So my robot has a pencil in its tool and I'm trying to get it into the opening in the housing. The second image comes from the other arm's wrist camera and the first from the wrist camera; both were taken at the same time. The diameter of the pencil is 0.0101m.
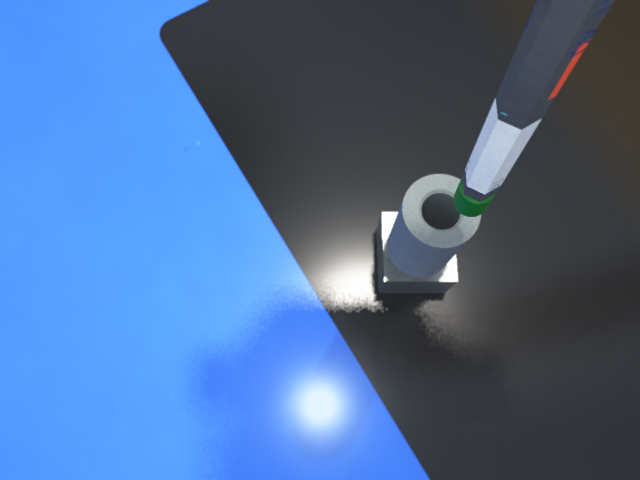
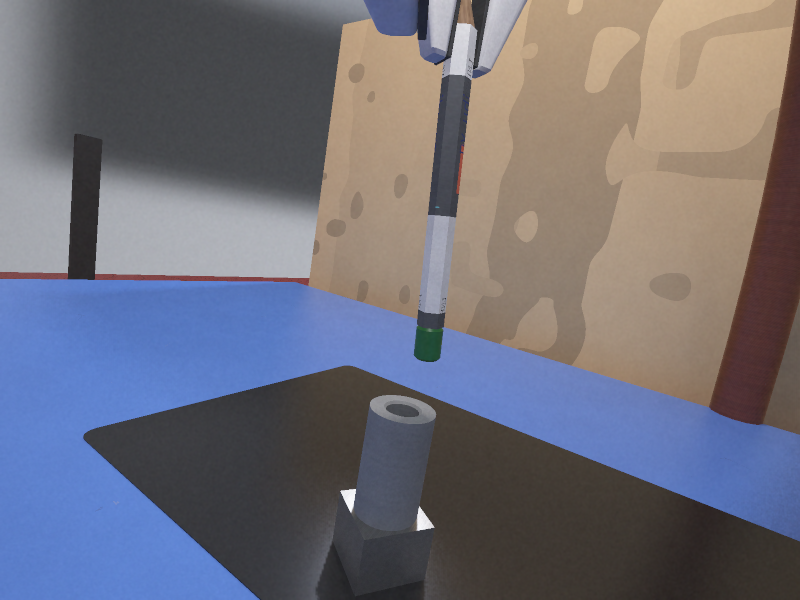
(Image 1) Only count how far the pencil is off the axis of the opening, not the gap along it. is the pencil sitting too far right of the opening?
yes

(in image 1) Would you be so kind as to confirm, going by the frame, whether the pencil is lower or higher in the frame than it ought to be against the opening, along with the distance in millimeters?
Lower, 5.6 mm

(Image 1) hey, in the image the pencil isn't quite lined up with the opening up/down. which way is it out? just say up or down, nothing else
down

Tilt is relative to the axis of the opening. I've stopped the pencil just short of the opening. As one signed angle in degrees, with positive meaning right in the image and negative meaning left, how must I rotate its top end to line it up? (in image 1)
4.2°

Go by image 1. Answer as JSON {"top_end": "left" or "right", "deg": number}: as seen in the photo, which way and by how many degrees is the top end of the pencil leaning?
{"top_end": "left", "deg": 4.2}
